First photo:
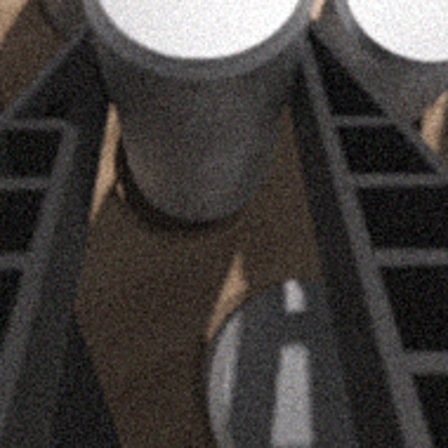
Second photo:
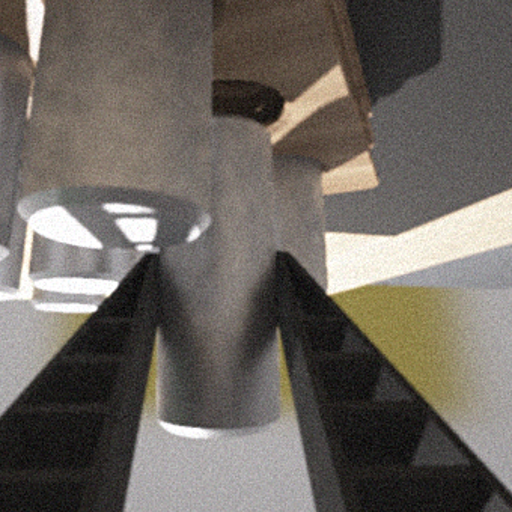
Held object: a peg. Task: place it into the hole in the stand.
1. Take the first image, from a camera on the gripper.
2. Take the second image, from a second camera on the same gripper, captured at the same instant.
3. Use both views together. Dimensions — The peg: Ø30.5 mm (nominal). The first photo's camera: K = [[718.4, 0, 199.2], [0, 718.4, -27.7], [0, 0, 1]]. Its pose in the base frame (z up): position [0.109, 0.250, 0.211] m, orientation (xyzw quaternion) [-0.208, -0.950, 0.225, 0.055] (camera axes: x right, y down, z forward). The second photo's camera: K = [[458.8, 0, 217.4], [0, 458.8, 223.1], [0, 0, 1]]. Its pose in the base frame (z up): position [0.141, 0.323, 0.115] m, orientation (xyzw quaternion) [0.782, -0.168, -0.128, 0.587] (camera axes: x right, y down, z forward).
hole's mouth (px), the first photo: [182, 157]
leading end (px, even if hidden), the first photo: [200, 149]
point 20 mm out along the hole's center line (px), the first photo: [181, 134]
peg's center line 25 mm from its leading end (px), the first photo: [199, 107]
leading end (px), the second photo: [216, 133]
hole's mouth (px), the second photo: [229, 115]
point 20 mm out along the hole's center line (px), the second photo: [229, 182]
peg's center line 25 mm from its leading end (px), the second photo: [217, 221]
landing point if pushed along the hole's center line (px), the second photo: [216, 116]
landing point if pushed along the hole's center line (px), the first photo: [199, 155]

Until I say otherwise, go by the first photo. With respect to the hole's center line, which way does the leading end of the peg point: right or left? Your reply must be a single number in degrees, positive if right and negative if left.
1

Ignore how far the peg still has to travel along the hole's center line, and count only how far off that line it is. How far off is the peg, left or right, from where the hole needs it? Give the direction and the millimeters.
4 mm right

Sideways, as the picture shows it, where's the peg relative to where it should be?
Too far right

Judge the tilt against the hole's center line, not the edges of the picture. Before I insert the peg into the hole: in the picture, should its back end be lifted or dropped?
Dropped

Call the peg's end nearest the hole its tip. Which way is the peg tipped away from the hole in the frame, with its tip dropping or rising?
dropping

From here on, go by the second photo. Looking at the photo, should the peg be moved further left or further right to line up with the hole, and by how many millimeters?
Further right, 4 mm

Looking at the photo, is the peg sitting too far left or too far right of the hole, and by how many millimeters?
Too far left, 4 mm
